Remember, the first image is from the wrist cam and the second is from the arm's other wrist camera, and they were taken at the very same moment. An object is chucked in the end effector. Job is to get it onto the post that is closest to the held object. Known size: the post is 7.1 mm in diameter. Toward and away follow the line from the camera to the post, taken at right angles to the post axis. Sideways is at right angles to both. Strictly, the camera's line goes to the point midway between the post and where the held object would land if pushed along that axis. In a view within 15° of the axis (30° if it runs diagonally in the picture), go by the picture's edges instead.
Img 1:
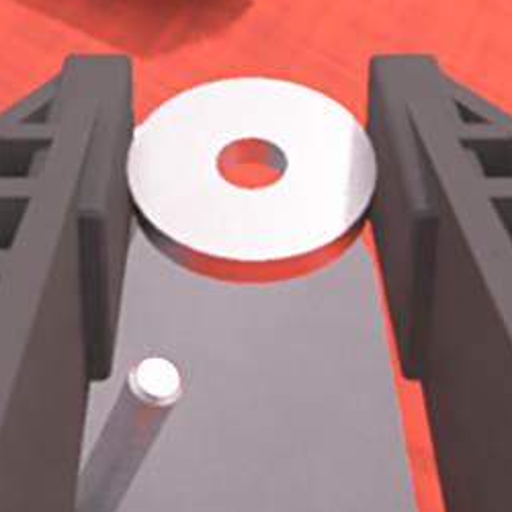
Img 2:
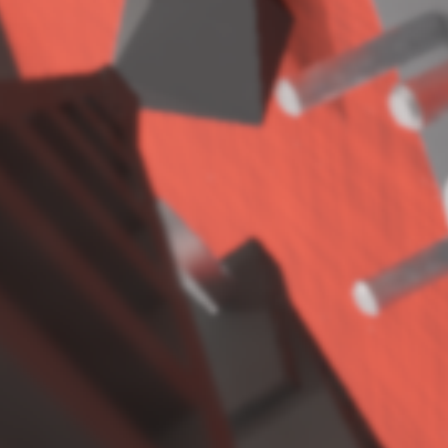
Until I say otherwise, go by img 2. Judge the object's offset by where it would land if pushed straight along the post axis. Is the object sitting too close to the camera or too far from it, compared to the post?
Too far
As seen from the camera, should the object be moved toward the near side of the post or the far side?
near
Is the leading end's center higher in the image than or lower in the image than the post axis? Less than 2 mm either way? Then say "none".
none
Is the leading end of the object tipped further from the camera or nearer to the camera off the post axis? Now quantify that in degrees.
7° nearer
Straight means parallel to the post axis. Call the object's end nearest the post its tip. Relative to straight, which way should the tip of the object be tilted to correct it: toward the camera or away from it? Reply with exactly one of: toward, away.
away
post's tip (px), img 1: (158, 376)
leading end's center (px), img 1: (251, 190)
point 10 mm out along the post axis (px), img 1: (181, 332)
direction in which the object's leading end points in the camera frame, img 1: [0.00, 0.71, 0.70]
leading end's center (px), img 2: (172, 220)
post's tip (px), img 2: (400, 110)
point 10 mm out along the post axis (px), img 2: (340, 140)
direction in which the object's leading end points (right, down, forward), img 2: [0.73, -0.68, 0.07]
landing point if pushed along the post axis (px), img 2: (397, 110)
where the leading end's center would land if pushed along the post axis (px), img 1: (158, 371)
